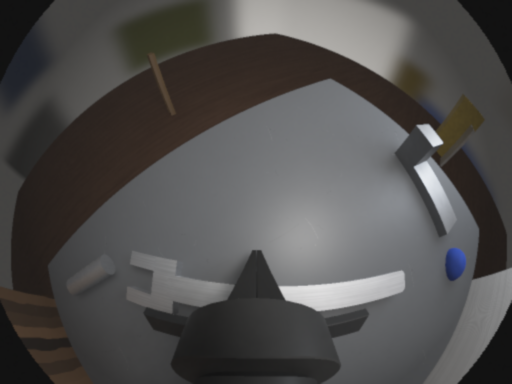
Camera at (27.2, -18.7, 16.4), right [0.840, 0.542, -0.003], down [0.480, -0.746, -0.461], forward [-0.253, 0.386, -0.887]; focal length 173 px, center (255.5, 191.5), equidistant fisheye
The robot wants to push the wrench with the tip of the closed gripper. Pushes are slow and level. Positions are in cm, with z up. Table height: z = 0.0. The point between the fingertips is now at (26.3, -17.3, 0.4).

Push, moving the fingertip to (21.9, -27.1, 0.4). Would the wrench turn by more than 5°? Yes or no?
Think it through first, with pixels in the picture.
The push goes from (256, 255) to (161, 307).
In the picture, it goes mostly left.
The center of mass is at (258, 298).
The push's line passes above the center of mass.
Pushing left, above the center of mass, turns it counterclockwise.
Answer: Yes

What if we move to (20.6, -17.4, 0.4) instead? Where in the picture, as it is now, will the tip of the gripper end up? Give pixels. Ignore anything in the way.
(206, 224)

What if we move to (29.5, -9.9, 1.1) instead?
(323, 206)

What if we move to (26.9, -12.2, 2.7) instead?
(294, 206)

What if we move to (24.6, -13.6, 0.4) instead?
(262, 215)

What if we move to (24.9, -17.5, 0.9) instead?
(242, 249)
